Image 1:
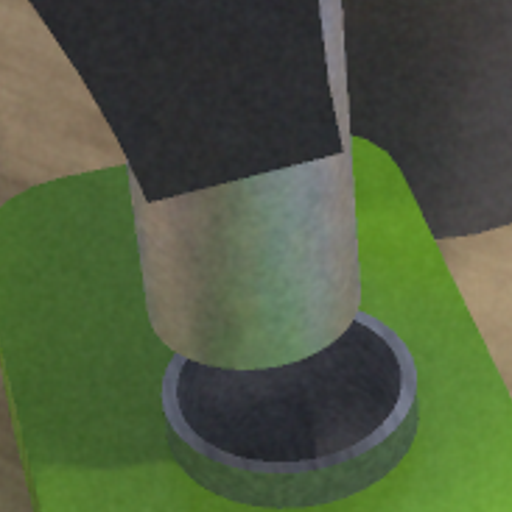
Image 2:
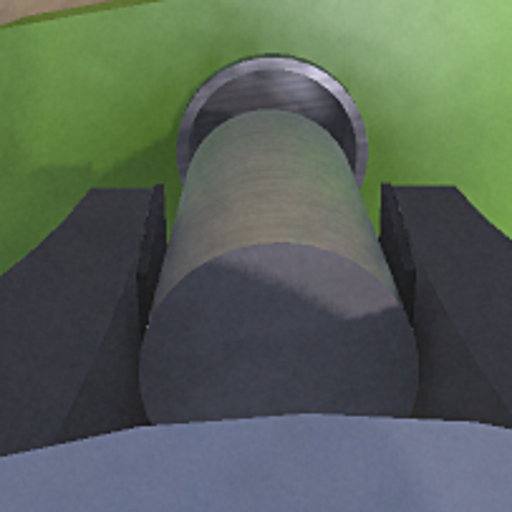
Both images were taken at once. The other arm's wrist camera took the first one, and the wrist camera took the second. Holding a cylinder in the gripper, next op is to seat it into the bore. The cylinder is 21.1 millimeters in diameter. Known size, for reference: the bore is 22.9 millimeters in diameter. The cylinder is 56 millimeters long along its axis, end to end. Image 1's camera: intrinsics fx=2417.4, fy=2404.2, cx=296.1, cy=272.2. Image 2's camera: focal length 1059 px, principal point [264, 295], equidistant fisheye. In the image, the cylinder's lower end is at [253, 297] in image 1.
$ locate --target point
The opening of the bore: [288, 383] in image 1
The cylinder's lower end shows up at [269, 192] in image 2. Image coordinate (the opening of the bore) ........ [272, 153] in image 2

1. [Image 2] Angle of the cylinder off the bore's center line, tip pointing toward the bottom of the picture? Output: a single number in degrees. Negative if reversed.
0

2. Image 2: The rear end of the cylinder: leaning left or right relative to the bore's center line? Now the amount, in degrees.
0°

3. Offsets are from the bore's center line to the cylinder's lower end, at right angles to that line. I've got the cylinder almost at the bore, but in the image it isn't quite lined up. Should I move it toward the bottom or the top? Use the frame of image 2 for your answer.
top

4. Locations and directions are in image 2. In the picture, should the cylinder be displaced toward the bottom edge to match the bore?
No

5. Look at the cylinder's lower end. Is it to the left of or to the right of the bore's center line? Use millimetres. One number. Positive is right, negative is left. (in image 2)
-0.6
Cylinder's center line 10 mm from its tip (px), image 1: [245, 219]
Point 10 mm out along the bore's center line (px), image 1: [281, 309]
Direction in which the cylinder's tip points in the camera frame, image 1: [0.07, 0.76, 0.64]
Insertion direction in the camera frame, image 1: [0.07, 0.76, 0.64]
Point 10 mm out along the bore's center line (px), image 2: [273, 169]
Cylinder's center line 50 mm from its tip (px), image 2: [277, 346]
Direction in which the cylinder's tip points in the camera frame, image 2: [-0.01, -0.34, 0.94]
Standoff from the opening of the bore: 11.4 mm
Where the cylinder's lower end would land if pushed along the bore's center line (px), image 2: [268, 172]
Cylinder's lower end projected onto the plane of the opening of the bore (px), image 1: [262, 382]
